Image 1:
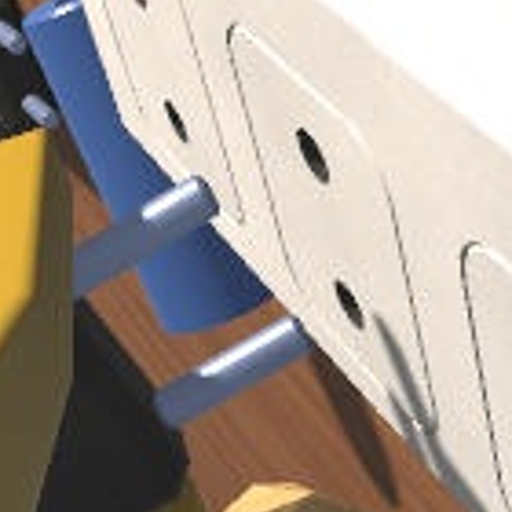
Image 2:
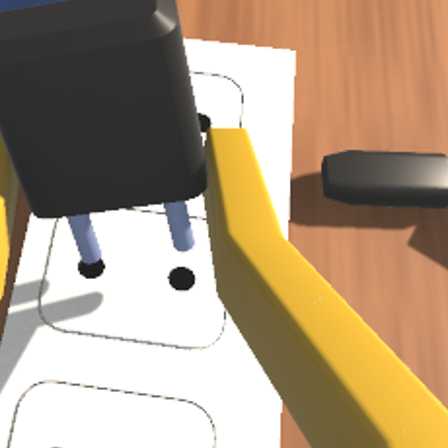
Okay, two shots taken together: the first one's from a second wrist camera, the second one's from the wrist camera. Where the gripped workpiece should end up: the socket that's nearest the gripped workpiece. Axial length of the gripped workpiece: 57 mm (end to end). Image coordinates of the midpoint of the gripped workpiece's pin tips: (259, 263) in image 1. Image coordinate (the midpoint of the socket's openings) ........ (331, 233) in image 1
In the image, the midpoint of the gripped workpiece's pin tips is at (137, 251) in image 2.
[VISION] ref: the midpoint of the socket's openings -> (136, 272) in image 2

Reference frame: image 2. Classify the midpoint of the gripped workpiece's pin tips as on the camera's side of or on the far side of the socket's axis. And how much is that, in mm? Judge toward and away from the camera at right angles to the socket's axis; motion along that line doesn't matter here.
far side, 1.0 mm

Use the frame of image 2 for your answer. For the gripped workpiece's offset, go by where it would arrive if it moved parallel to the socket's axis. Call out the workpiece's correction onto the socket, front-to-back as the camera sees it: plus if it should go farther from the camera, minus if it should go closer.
-1.0 mm

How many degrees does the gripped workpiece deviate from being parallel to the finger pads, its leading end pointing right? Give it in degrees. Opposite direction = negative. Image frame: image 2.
12

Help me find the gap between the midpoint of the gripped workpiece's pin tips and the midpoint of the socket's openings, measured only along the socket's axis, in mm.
7.4 mm

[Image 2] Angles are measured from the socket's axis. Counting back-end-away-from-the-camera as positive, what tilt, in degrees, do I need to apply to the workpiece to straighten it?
-13 degrees

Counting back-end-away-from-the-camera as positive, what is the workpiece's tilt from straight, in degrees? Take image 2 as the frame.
13 degrees

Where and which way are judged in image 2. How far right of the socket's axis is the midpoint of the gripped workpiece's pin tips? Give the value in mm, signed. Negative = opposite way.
0.1

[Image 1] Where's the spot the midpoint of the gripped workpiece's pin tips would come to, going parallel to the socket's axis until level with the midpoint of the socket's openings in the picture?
(326, 228)

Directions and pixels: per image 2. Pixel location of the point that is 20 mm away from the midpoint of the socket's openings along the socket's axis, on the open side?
(139, 224)

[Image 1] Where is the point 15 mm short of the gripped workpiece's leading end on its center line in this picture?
(125, 341)

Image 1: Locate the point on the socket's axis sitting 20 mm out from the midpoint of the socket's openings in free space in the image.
(147, 329)

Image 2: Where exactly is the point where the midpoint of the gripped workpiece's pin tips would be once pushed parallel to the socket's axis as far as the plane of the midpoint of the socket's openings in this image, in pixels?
(136, 268)

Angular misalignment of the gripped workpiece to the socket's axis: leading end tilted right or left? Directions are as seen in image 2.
right

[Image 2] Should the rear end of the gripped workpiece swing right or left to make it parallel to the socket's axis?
right

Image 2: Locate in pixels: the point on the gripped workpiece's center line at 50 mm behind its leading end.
(79, 49)

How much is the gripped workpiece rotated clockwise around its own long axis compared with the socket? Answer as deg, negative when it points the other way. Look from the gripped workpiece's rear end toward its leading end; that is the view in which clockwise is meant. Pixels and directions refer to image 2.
-8

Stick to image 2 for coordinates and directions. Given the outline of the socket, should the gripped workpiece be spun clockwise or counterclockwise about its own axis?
clockwise
